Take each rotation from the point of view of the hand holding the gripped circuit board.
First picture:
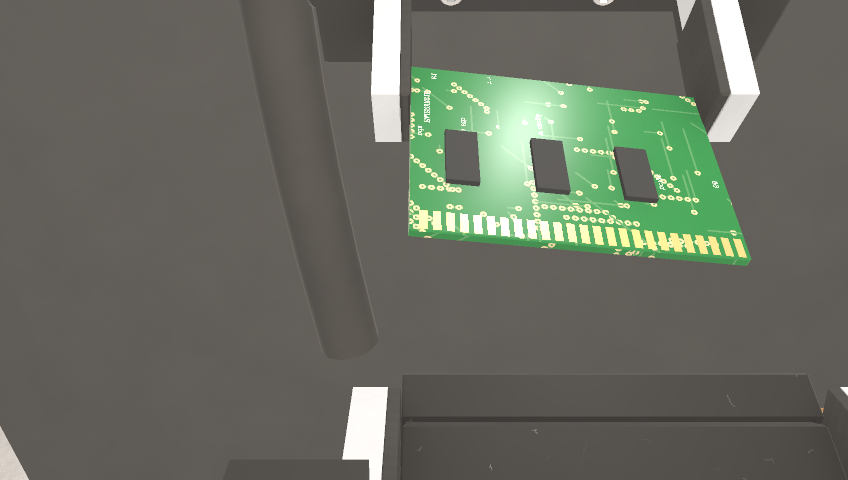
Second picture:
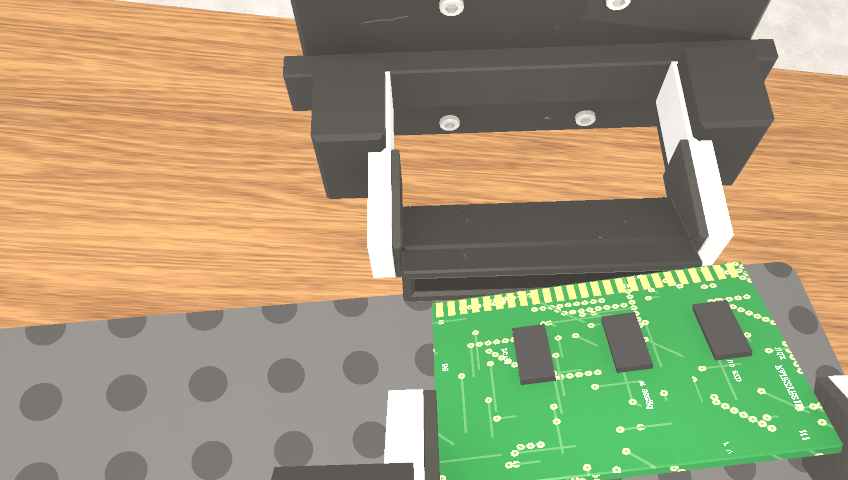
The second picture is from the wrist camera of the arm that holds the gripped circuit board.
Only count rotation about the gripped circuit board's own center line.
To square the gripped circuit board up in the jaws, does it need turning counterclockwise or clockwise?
clockwise
